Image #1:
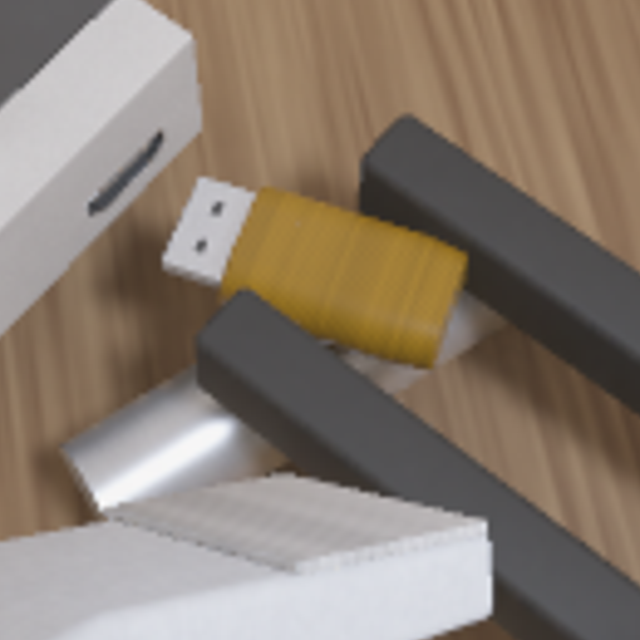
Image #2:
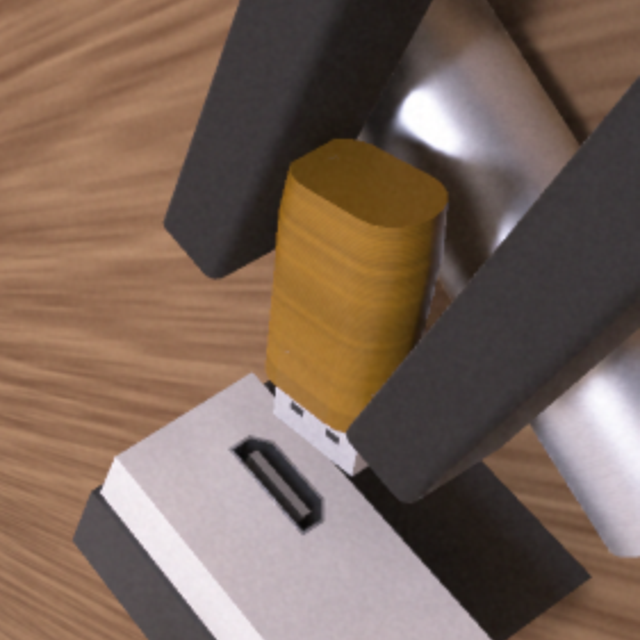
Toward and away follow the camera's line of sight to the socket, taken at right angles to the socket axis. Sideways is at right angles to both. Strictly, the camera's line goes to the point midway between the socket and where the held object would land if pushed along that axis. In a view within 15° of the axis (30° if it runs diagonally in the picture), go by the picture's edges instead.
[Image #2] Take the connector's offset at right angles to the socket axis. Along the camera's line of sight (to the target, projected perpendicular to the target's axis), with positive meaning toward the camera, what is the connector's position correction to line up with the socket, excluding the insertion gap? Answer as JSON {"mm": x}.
{"mm": 3}
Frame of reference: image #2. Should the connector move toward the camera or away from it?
toward
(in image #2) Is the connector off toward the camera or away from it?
away
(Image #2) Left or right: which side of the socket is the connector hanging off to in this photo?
right
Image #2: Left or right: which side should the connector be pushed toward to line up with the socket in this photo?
left
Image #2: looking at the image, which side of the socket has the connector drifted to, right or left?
right
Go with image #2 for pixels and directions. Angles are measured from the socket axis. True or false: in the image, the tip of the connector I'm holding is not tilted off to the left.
True
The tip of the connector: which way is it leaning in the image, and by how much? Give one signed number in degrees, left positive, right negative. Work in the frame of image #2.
-18.8°
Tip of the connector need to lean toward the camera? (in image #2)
No
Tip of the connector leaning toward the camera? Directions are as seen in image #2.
Yes
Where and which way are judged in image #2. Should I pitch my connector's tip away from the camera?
Yes.
